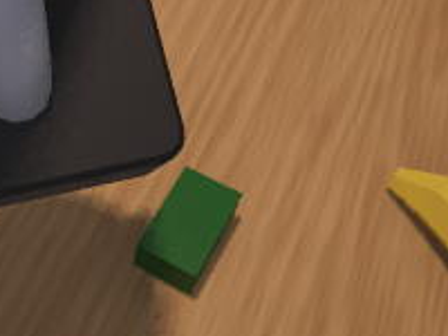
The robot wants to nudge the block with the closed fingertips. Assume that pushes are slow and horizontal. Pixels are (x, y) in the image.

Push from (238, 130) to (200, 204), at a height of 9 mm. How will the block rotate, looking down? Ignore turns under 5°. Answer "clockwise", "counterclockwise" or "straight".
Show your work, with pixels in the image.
In the image, it goes mostly down.
The center of mass is at (187, 229).
The push's line passes through the center of mass.
Pushing down, through the center of mass, slides it with almost no turn.
Answer: straight
